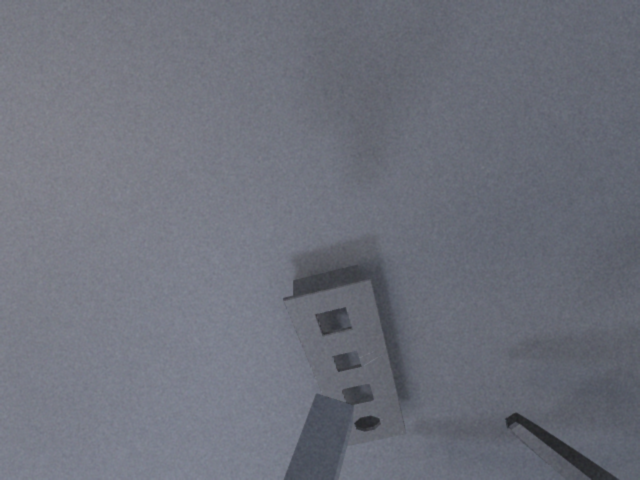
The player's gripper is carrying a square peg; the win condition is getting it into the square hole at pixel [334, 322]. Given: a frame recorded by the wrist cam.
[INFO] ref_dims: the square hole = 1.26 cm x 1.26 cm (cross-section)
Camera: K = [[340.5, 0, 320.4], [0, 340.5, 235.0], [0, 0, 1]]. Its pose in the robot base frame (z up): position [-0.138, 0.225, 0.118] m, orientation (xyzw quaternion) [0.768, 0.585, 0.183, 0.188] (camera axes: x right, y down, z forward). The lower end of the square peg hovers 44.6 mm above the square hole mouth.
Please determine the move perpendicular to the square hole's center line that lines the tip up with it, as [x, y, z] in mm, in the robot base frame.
[10.9, 1.7, 0.0]
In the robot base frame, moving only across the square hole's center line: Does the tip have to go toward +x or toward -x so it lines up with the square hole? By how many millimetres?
11 mm +x
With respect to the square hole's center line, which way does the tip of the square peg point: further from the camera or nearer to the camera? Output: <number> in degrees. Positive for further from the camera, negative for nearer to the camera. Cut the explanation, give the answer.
-3
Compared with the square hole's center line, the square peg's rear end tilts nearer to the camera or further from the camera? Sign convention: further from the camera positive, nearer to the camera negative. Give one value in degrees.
3
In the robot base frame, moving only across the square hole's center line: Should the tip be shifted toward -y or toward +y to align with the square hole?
+y
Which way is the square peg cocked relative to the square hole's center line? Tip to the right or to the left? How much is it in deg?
23° right
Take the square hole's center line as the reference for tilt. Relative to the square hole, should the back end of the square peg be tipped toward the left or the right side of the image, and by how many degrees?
Toward the right side, 23 degrees
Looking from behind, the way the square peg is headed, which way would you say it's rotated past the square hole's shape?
Clockwise.
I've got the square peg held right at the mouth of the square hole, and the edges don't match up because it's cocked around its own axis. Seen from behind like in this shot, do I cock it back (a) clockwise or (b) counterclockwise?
b
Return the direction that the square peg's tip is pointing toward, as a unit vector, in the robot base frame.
[0.02, 0.39, -0.92]
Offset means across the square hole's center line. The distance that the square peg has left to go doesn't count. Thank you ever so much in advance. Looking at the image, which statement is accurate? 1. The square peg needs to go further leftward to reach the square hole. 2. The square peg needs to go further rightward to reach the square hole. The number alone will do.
2
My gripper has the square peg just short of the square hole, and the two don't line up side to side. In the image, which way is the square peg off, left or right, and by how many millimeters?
Left, 3 mm
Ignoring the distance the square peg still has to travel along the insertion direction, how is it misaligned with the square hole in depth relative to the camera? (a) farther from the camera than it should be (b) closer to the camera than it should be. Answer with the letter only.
b
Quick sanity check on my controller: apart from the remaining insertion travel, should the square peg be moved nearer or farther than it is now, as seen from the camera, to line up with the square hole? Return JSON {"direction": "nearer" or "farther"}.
{"direction": "farther"}
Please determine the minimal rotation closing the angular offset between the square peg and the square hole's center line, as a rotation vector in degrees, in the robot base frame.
[-23, 1, 0]
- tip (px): [334, 409]
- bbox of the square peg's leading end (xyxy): [316, 392, 354, 425]
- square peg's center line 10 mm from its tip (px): [323, 444]
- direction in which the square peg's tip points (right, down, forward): [0.33, -0.54, 0.77]
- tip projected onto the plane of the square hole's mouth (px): [324, 303]
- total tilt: 23°
